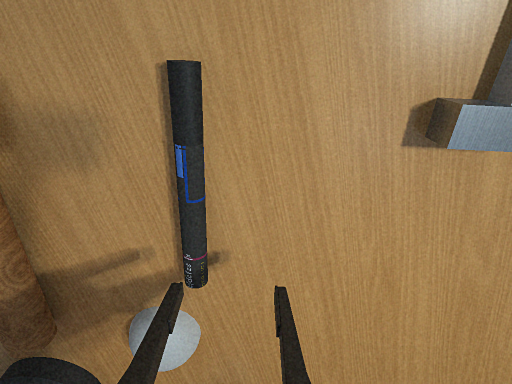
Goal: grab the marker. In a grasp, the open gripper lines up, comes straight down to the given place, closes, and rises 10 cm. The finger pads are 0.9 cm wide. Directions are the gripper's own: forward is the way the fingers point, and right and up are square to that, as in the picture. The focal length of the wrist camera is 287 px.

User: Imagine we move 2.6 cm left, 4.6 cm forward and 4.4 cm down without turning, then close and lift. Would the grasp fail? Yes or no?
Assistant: Yes

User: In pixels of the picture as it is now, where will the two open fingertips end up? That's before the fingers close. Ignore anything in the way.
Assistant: (166, 284) and (230, 286)
